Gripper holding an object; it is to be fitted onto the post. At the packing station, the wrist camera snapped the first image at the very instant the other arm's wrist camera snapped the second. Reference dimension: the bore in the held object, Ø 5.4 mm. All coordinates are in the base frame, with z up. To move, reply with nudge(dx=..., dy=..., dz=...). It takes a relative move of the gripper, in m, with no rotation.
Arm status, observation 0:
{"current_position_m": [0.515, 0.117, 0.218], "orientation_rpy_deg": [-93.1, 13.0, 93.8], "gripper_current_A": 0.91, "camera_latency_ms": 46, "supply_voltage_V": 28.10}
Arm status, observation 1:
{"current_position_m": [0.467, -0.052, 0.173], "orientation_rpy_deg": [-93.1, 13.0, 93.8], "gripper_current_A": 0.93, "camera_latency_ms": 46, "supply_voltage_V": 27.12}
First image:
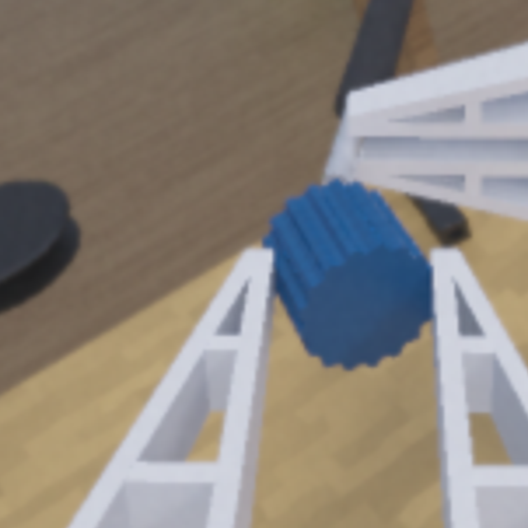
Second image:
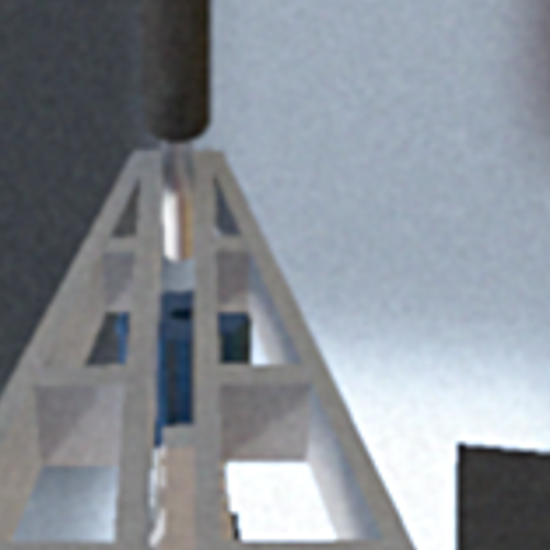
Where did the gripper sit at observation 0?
[0.515, 0.117, 0.218]

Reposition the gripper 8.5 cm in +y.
nudge(dx=0.000, dy=0.085, dz=0.000)
